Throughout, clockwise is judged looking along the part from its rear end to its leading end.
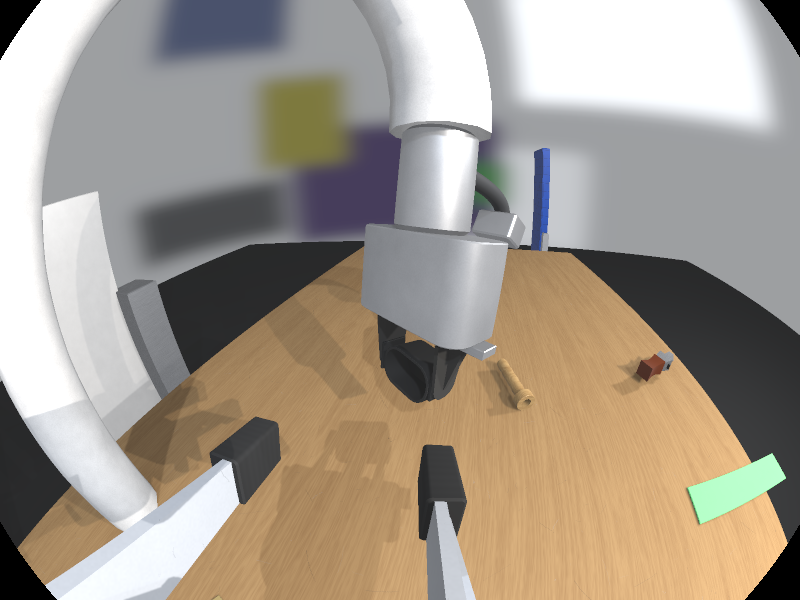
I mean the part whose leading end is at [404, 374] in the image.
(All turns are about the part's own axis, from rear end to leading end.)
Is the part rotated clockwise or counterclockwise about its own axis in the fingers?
Counterclockwise
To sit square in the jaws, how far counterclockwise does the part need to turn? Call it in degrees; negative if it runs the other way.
-5
